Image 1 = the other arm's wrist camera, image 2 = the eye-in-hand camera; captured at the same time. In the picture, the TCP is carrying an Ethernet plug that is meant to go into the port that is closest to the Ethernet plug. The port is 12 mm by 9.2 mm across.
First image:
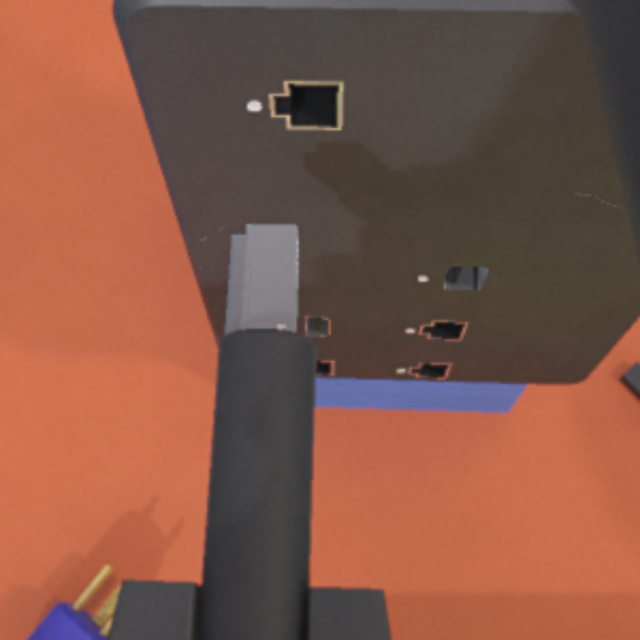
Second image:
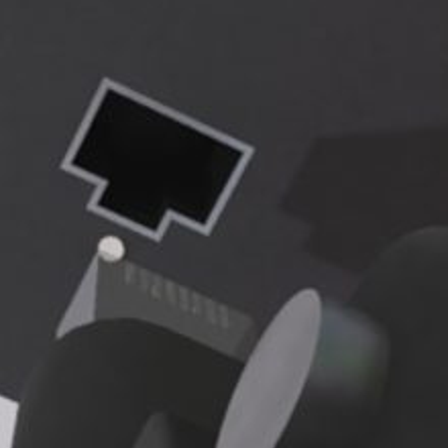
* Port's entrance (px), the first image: (313, 106)
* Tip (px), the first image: (274, 241)
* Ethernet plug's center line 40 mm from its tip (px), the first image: (258, 552)
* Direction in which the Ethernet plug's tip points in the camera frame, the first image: [0.04, -0.89, 0.45]
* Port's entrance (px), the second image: (157, 158)
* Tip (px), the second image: (155, 322)
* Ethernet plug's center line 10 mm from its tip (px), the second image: (156, 387)
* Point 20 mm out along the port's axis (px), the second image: (161, 250)
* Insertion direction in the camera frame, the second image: [-0.01, -0.42, 0.91]
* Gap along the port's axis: 20.2 mm
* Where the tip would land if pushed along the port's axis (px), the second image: (152, 219)
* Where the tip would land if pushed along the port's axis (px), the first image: (280, 112)
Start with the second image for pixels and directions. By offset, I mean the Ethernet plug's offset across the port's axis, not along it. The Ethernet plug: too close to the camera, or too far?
Too far
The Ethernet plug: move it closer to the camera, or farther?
Closer
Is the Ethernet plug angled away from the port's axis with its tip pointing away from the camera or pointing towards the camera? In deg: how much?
0 deg
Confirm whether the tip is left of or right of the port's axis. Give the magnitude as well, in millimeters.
Left, 0.6 mm
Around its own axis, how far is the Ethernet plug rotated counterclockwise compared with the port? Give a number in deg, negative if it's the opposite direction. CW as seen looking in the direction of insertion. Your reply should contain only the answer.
0
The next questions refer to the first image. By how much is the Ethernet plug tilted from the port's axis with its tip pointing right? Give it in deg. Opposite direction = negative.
0
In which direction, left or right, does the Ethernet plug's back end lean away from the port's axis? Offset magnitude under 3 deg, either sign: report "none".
none
